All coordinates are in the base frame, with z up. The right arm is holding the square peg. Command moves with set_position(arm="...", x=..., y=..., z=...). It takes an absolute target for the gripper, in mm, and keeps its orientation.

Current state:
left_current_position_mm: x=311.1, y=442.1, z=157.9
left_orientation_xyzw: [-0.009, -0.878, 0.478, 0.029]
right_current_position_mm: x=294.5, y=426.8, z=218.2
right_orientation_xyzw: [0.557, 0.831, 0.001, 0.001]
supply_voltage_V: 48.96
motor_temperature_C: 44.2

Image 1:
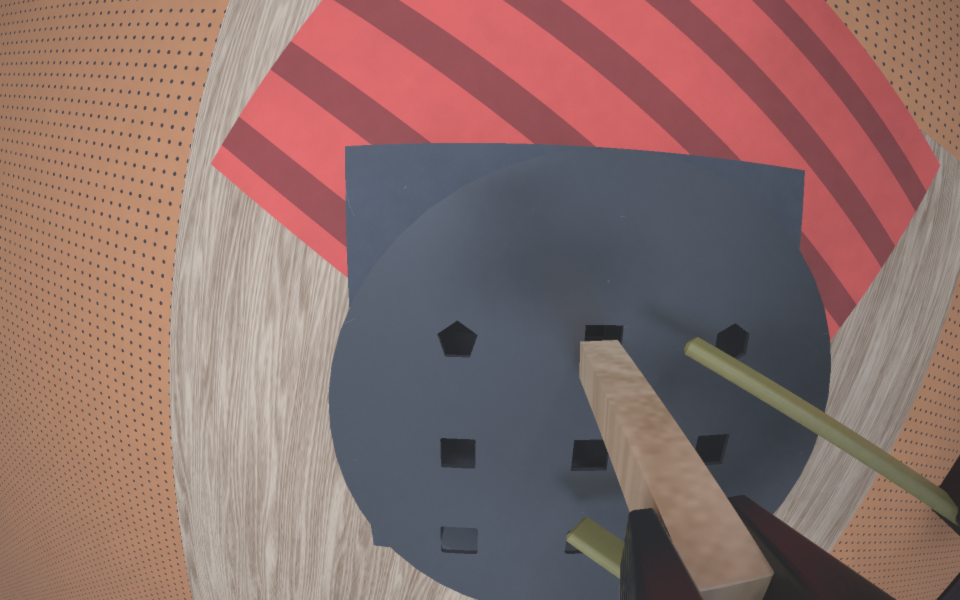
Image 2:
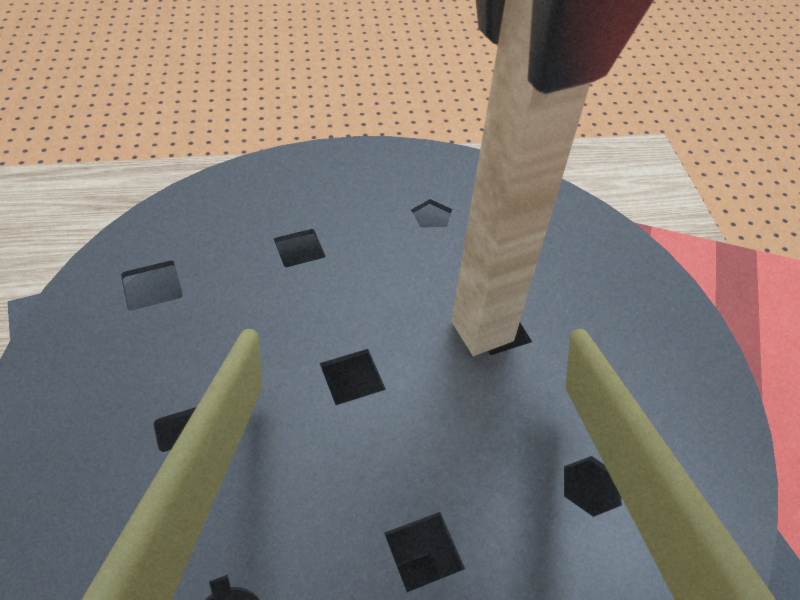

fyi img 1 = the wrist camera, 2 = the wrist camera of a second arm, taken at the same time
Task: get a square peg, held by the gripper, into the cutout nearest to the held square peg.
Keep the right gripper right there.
set_position(arm="right", x=294.5, y=426.8, z=218.2)
